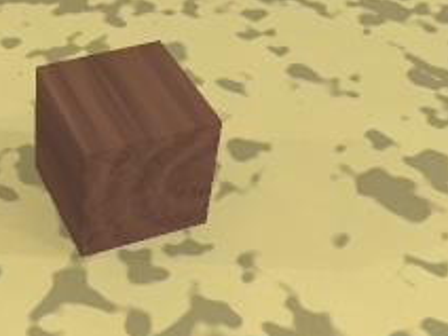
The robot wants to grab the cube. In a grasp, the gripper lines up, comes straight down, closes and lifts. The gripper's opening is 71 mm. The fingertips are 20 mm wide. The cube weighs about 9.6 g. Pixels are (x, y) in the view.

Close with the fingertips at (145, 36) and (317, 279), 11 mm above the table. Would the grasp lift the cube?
Yes
